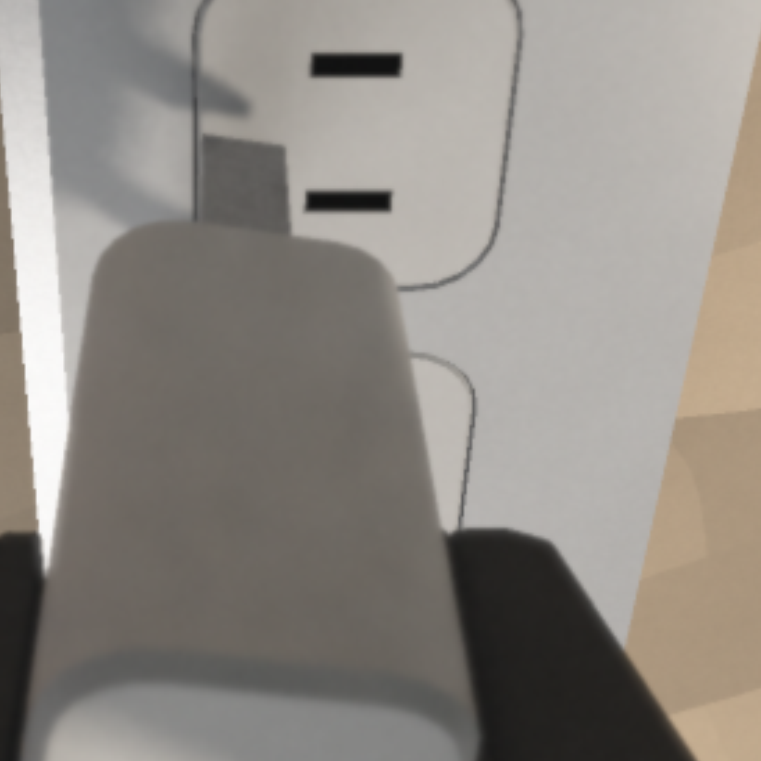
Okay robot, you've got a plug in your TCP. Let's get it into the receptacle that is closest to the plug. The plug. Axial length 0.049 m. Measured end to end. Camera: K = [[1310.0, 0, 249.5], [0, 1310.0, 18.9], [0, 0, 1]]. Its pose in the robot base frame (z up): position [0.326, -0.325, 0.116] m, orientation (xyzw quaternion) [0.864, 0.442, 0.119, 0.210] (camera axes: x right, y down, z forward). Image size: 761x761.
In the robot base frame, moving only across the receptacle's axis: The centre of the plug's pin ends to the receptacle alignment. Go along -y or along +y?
+y

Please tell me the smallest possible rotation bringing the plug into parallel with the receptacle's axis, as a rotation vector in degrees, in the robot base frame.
[0, 0, 0]

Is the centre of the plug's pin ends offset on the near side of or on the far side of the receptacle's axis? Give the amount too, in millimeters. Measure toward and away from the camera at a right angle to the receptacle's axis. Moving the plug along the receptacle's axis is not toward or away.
far side, 4.4 mm

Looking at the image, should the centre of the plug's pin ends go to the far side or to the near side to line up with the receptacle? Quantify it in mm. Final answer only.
near side, 4.4 mm

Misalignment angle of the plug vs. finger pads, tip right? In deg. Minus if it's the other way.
0

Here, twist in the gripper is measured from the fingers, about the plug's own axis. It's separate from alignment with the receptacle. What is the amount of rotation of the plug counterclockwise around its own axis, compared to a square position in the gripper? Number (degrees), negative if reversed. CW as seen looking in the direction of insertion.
-10

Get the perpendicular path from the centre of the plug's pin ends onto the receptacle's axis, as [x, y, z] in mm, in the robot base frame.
[1.5, 11.0, 0.0]

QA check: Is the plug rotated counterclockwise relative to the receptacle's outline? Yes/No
No

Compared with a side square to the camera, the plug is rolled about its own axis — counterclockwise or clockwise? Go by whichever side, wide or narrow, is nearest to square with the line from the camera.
clockwise

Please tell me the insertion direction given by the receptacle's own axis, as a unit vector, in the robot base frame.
[0.00, 0.00, -1.00]

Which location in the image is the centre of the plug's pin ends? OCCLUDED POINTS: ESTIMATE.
[228, 212]

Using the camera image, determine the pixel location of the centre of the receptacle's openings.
[352, 135]

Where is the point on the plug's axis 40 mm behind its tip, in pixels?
[229, 677]

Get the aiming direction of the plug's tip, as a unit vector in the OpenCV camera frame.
[-0.02, -0.46, 0.89]

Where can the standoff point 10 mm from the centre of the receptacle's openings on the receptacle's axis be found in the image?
[364, 211]

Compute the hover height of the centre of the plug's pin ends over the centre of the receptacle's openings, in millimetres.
2.8 mm
